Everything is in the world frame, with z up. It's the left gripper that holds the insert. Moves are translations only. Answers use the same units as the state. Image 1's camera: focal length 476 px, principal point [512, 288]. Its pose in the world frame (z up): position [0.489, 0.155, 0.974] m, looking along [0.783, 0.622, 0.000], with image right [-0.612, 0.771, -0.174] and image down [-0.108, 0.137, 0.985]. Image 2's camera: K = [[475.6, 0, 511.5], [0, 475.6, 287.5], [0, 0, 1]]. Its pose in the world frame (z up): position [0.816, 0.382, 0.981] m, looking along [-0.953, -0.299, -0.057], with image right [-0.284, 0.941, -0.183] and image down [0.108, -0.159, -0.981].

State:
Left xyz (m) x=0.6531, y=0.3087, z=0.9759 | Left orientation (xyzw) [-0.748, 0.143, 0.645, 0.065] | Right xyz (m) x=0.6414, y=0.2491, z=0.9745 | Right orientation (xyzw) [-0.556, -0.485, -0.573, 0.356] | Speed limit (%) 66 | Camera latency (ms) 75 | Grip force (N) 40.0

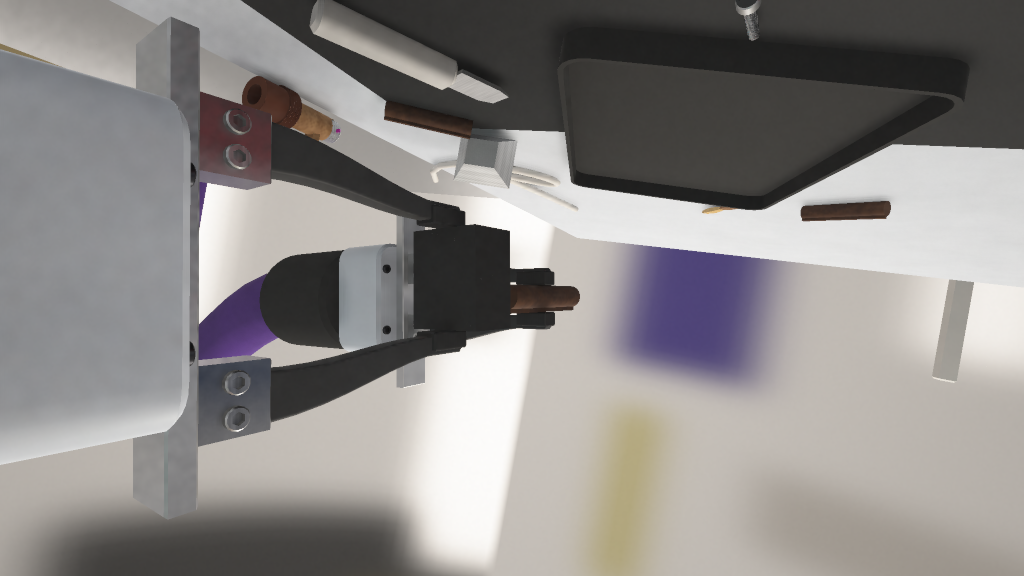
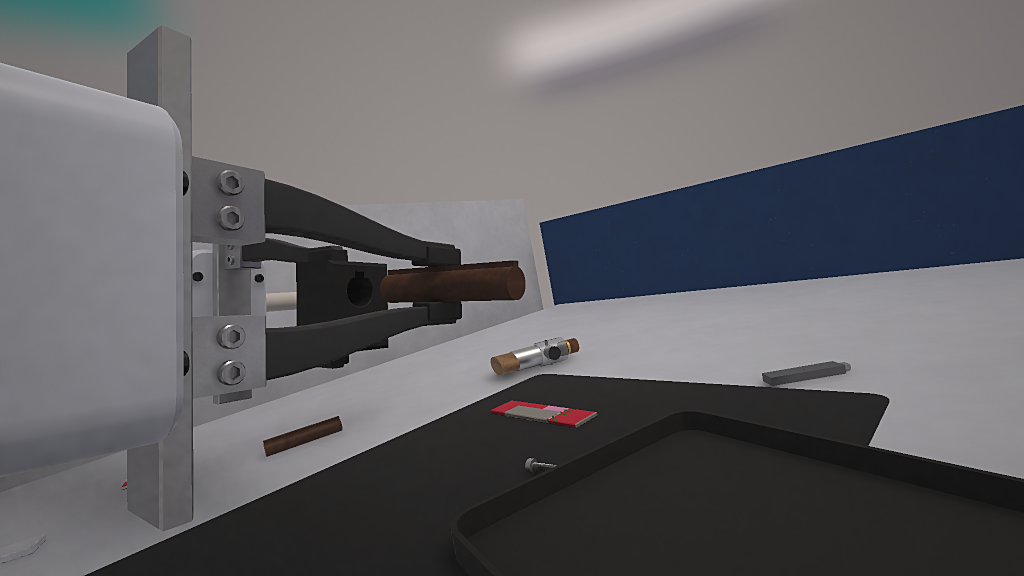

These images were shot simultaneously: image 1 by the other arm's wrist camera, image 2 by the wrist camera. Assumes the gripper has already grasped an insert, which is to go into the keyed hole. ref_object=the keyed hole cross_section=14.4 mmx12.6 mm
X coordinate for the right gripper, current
0.6414 m
